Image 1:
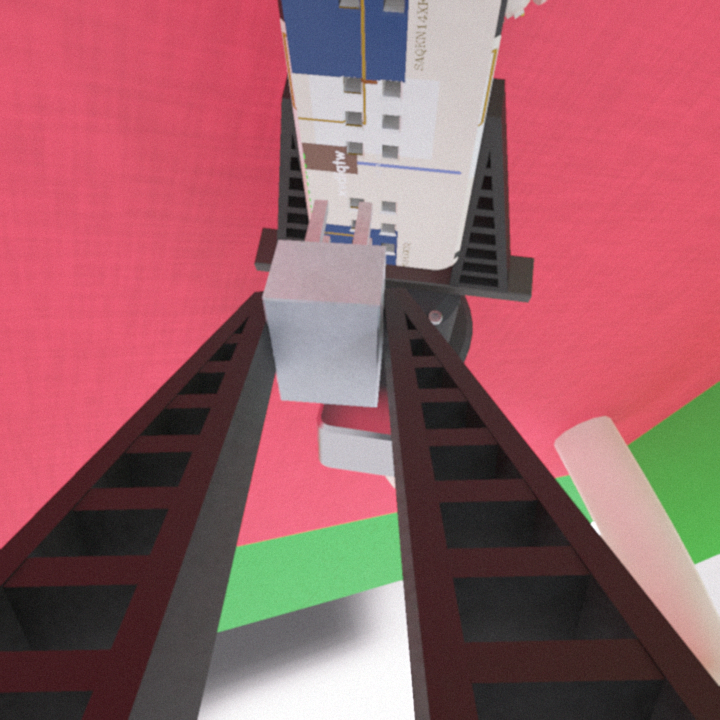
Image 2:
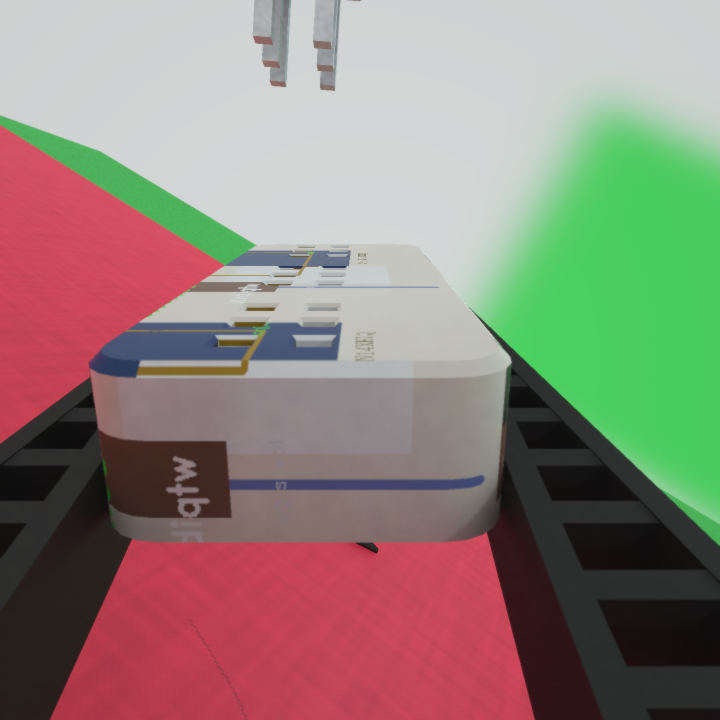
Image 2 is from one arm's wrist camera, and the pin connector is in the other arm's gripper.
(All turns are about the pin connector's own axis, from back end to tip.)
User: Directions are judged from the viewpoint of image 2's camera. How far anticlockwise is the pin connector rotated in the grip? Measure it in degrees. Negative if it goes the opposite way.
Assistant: +1

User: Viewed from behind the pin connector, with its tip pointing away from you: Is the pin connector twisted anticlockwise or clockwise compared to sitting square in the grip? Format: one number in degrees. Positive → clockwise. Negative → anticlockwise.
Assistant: +1
